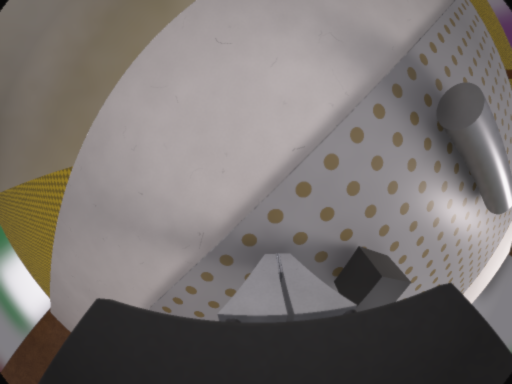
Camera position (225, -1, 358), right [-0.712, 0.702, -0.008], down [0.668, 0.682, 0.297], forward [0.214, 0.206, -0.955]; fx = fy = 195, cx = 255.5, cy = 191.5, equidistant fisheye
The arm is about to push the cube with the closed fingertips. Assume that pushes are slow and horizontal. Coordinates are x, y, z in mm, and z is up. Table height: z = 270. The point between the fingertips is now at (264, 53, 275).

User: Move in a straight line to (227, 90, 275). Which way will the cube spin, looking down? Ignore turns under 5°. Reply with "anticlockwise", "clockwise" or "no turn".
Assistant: clockwise
